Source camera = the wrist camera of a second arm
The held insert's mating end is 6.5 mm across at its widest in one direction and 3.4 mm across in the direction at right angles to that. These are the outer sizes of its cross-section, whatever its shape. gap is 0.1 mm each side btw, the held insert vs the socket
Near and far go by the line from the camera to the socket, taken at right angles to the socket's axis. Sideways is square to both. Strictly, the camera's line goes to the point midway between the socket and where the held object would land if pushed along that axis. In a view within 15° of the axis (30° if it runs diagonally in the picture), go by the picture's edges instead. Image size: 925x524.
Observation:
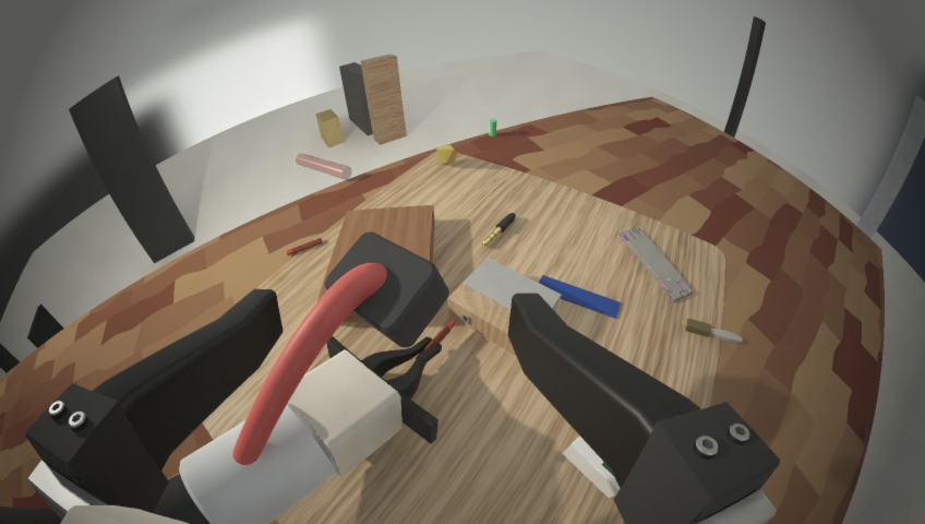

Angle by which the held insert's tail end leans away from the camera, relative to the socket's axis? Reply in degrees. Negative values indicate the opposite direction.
0
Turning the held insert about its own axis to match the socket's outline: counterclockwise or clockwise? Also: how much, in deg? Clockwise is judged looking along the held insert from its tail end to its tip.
Can't tell exactly from this view: probably between 9° clockwise and 53° counterclockwise. I'd look again from closer, or from another side.
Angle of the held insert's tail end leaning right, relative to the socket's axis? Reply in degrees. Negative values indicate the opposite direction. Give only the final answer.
+1
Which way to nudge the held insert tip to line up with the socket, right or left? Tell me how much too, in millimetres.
5.2 mm right
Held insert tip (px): [453, 322]
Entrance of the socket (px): [465, 319]
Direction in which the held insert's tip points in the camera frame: [0.60, -0.60, 0.53]
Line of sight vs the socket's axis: 64°
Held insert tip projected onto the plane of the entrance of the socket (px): [460, 315]
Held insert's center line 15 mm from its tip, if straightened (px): [441, 335]
